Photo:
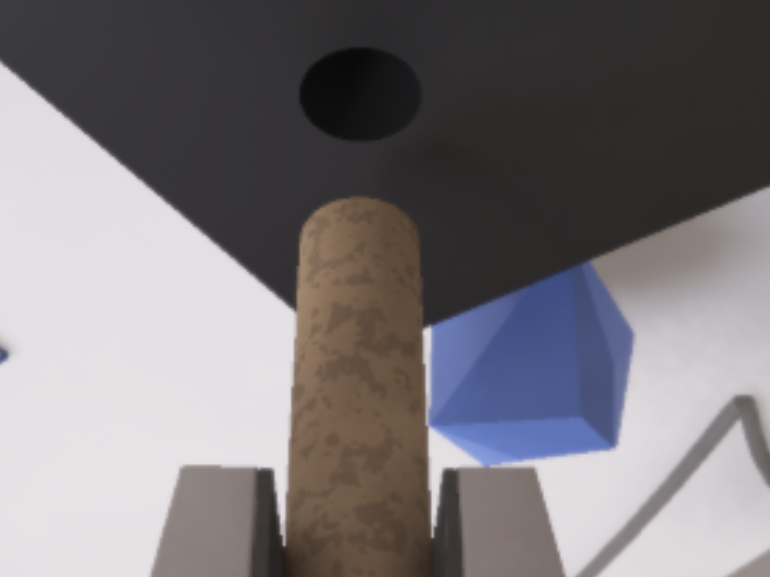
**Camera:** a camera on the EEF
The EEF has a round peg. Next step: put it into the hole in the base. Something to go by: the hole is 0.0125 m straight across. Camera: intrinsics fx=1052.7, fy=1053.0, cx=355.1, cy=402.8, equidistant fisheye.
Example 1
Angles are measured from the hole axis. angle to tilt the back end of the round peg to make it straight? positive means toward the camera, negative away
-3°

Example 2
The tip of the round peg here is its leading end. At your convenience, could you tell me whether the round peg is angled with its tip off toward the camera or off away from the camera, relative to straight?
Away

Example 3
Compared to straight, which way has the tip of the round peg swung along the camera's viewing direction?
Away from the camera

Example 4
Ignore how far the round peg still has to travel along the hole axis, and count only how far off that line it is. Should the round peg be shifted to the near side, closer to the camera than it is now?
Yes
